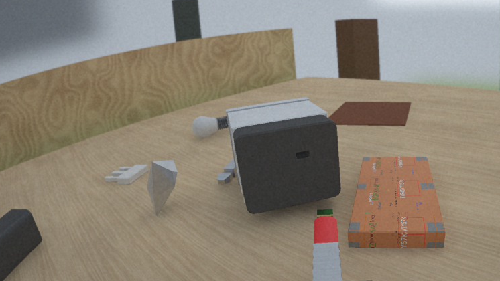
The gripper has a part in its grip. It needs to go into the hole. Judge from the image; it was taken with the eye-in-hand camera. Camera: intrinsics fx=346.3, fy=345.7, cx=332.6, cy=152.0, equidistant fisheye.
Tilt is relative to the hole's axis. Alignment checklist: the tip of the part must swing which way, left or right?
left
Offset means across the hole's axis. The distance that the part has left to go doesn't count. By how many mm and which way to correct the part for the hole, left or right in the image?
2 mm right
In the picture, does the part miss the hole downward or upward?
It misses downward in the picture.
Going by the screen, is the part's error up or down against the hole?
The error is down on the screen.
